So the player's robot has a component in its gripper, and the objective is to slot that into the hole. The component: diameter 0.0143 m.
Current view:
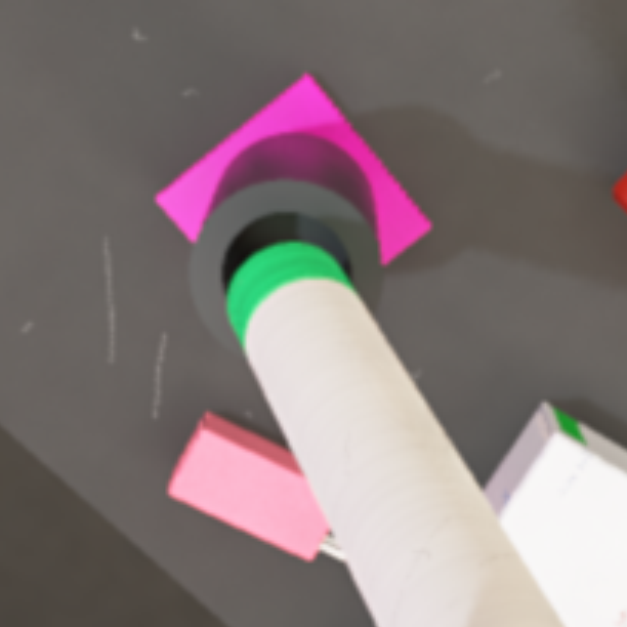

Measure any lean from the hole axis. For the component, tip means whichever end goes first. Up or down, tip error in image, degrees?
Up 14°

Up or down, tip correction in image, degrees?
Down 14°

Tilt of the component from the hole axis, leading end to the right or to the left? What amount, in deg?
16° left

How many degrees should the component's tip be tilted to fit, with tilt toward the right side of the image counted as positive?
16°

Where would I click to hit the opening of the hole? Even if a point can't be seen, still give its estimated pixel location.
(286, 275)

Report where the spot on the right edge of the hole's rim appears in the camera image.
(351, 274)

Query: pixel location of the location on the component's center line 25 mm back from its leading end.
(345, 402)

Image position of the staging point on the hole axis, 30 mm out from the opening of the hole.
(278, 343)

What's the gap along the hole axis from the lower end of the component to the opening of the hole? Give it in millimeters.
Can't tell exactly when looking along the axis: roughly 2 to 23 mm. A look from the side would settle it.

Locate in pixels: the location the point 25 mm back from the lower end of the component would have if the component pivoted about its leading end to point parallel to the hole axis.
(276, 354)

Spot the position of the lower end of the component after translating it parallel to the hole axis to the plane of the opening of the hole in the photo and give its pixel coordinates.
(286, 275)

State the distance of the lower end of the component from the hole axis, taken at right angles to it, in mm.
0.0
